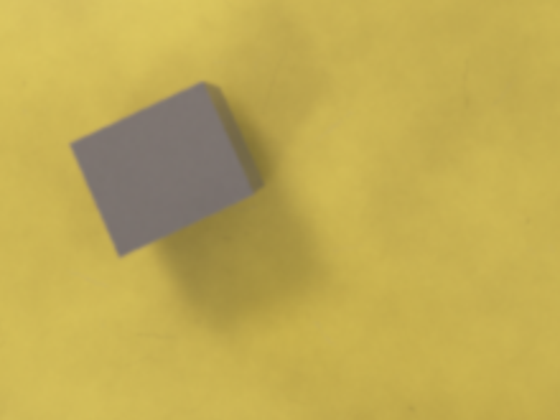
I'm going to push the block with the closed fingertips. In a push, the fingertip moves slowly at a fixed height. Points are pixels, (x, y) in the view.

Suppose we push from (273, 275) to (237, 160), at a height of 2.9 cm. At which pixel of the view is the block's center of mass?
(173, 165)

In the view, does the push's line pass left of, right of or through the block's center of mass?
Right of it

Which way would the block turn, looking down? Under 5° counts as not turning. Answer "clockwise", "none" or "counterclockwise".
counterclockwise
